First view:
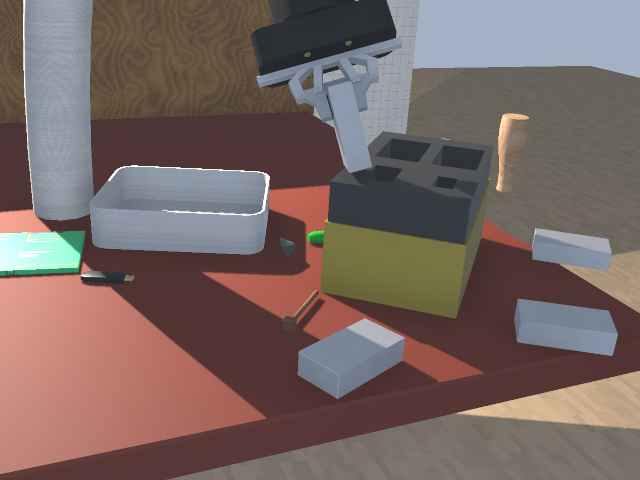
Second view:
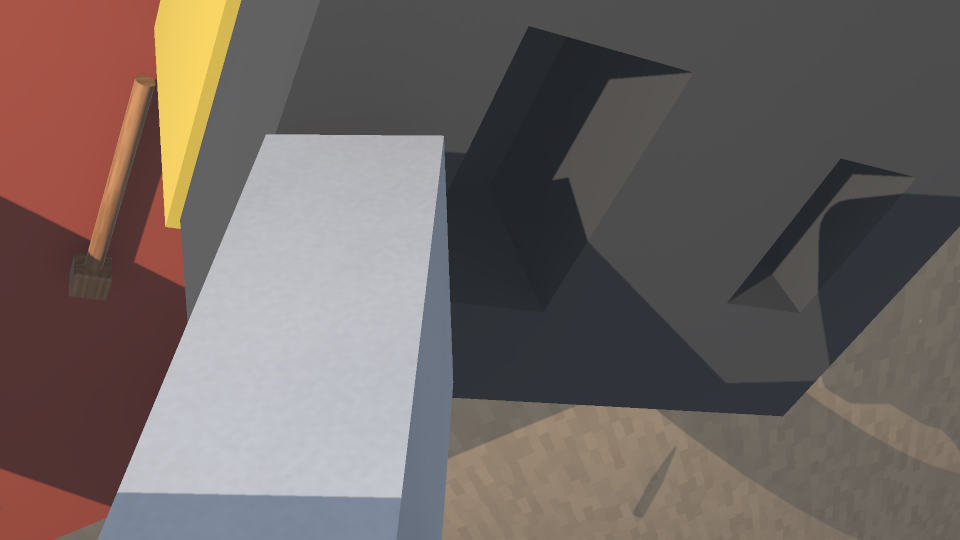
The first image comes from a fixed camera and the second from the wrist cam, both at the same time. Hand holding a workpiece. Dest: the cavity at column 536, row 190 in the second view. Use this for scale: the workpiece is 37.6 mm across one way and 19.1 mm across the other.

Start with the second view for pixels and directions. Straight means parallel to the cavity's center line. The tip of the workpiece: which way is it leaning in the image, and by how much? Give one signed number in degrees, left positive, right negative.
-15.1°
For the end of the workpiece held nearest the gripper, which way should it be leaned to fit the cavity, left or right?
right
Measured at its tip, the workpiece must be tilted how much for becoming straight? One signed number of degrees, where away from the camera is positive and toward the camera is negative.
-10.8°
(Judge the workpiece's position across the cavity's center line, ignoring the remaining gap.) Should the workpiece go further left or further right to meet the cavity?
right
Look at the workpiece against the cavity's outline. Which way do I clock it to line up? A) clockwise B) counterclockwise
A
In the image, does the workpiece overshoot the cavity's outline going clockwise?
No.
